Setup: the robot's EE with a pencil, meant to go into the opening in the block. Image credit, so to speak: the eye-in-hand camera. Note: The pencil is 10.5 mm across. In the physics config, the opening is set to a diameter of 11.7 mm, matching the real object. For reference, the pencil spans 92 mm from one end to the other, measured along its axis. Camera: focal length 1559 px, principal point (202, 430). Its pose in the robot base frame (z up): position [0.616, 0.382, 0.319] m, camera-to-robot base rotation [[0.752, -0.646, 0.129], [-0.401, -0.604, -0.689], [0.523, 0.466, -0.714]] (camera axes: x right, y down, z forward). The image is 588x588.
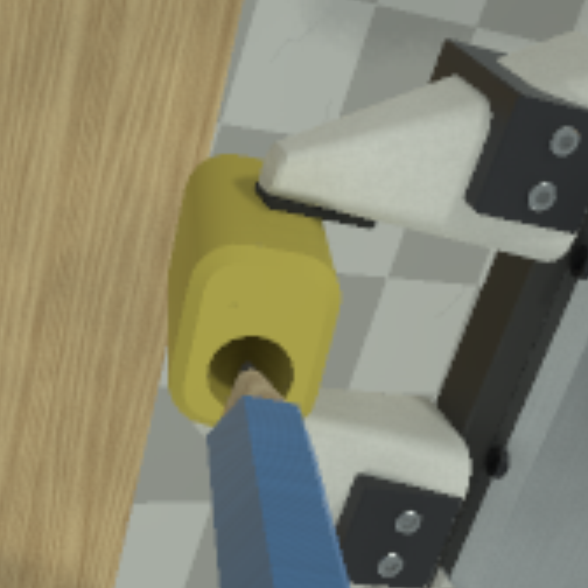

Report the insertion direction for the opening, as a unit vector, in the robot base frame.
[0.40, -0.31, -0.86]

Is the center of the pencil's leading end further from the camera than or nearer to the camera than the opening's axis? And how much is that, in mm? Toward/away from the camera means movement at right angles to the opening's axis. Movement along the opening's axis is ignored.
19 mm nearer

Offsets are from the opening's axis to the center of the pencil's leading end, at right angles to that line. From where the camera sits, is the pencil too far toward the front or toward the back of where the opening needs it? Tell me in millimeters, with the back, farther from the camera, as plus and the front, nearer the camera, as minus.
-19 mm

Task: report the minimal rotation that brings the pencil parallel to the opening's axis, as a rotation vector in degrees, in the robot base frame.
[5, -3, 4]

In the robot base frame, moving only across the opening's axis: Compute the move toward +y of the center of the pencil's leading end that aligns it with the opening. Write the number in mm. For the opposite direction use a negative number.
-17

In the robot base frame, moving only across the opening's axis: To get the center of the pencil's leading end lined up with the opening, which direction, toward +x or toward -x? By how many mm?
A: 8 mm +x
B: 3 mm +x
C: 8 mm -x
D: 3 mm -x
C

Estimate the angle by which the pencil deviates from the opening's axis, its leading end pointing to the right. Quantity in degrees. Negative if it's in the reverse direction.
-1

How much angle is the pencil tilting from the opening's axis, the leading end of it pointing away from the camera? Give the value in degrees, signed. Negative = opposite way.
7

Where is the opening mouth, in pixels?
(250, 375)

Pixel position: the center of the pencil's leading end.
(247, 366)

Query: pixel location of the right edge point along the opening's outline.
(293, 370)

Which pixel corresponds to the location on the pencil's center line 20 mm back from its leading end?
(258, 432)

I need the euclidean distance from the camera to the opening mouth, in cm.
20.9 cm

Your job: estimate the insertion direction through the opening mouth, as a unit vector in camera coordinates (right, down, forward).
[-0.02, -0.47, 0.88]

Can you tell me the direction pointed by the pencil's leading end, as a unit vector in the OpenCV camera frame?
[-0.03, -0.36, 0.93]

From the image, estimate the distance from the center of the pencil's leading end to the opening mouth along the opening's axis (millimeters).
36

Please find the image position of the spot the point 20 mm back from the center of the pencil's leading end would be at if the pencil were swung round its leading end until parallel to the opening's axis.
(257, 456)

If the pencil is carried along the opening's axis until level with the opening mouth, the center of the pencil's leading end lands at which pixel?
(233, 245)
